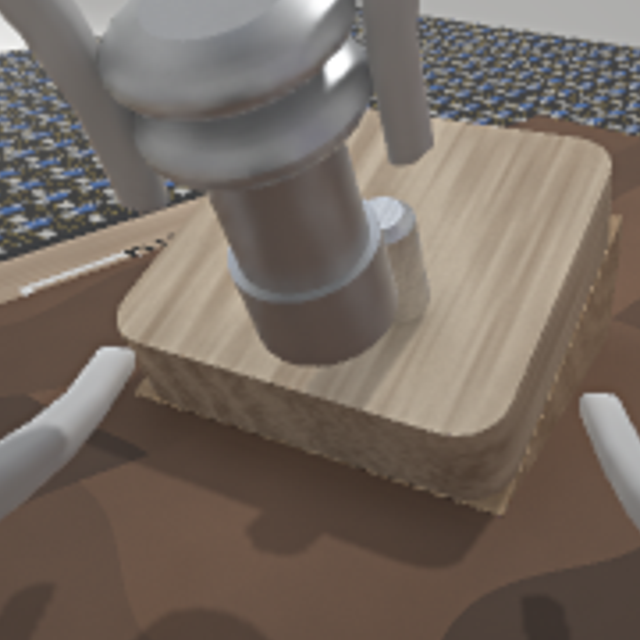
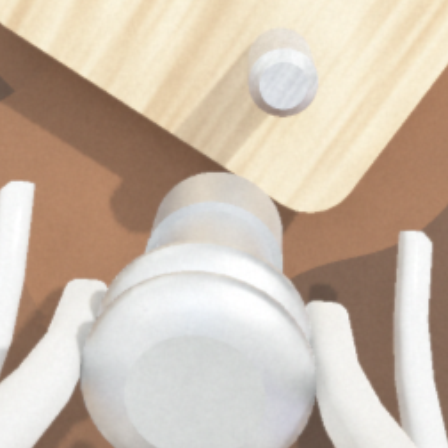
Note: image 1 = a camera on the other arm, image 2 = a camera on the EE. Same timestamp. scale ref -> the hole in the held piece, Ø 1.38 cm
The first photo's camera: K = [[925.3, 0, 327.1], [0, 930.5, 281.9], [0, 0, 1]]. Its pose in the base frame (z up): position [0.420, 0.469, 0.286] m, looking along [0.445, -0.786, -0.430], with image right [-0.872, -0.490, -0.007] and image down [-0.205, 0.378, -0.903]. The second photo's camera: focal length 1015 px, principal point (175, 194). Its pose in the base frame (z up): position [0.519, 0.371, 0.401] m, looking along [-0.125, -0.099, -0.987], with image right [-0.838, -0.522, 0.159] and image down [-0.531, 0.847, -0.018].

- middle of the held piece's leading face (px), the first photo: (326, 308)
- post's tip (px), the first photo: (379, 213)
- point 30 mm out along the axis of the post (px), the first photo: (348, 77)
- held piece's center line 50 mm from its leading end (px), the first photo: (233, 47)
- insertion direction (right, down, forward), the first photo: [0.21, 0.67, 0.71]
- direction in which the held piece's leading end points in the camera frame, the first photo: [0.23, 0.65, 0.72]
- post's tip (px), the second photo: (283, 85)
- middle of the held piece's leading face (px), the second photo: (217, 231)
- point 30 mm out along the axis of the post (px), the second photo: (290, 130)
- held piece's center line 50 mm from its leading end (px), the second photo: (198, 369)
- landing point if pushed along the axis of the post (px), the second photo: (218, 220)
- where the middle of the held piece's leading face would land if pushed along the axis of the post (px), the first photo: (334, 333)
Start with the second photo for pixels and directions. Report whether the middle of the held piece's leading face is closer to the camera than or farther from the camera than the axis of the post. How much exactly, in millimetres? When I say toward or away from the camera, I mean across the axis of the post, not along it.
farther, 26 mm
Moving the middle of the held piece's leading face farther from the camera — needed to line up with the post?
no
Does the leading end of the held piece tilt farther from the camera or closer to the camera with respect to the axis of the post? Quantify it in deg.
closer, 1.0 degrees
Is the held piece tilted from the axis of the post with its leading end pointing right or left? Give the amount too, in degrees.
right, 1.4 degrees
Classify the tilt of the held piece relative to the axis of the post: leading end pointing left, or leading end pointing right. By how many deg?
right, 1.4 degrees
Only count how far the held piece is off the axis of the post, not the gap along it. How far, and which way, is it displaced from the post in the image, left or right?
12 mm left
